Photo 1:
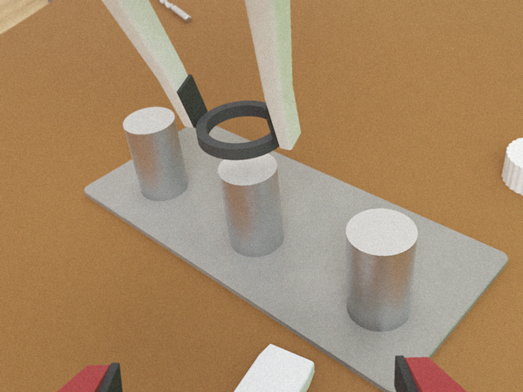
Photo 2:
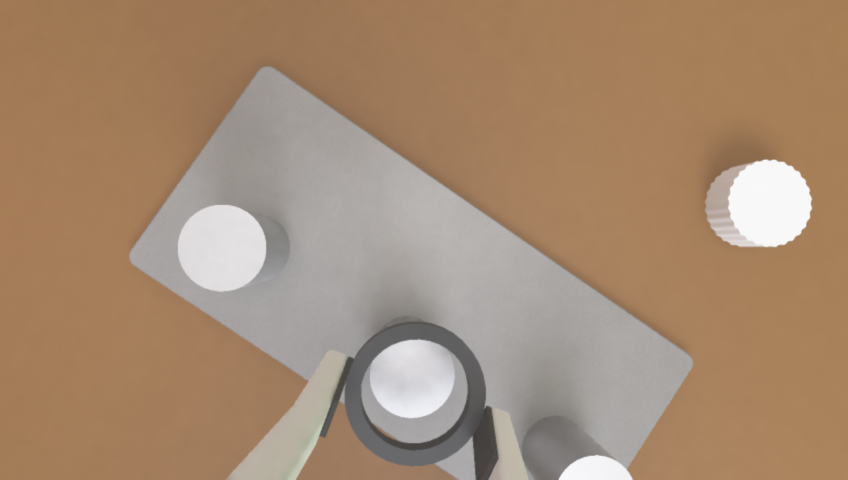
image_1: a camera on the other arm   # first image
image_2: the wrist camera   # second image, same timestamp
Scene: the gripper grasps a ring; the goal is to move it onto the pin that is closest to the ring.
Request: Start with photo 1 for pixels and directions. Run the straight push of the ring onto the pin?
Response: Yes. It's lined up and straight, so slide it straight on.
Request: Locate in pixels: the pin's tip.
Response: (247, 167)
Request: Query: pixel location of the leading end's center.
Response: (242, 134)
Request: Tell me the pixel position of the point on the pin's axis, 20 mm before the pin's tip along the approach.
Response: (241, 125)
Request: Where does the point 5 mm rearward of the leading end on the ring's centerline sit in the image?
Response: (241, 123)
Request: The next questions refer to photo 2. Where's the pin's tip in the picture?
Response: (412, 375)
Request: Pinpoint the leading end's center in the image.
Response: (414, 389)
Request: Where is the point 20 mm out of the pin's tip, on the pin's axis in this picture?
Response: (416, 393)
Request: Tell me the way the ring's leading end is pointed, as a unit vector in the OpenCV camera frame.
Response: [-0.07, 0.01, 1.00]
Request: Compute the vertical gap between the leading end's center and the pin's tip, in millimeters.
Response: 16.0 mm
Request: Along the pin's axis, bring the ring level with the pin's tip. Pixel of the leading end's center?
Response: (411, 375)
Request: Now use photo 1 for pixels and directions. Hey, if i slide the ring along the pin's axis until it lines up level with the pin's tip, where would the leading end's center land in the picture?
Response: (247, 167)
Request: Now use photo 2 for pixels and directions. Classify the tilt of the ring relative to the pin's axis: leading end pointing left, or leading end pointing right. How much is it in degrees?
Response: left, 0.1°
